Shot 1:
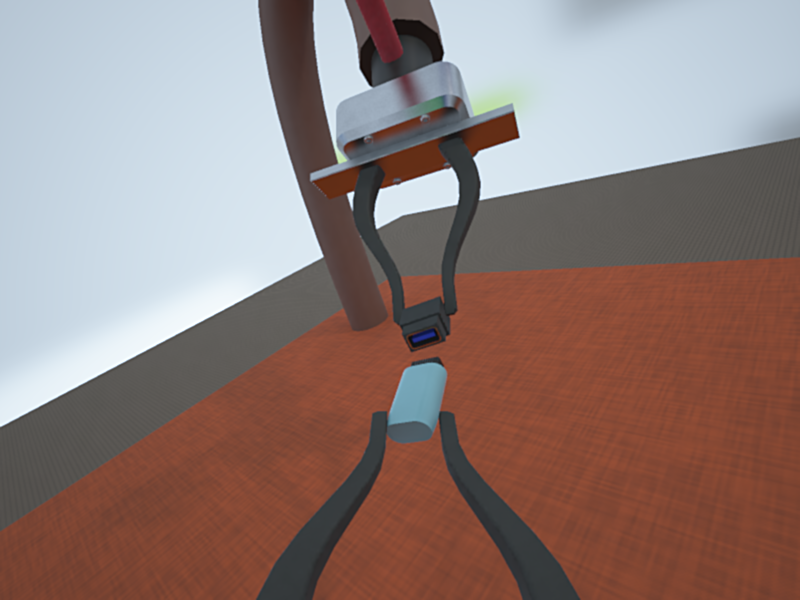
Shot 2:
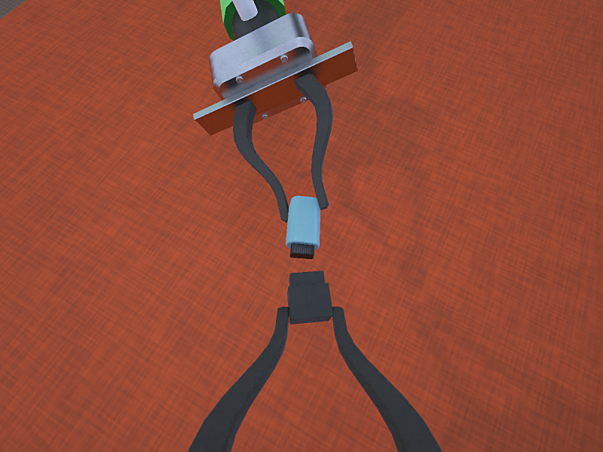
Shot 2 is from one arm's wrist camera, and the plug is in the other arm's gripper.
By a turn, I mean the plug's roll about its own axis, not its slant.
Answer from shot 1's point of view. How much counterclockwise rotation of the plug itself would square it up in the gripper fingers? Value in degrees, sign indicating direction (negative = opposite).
-25.5
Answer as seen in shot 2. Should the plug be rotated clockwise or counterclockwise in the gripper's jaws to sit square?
Counterclockwise
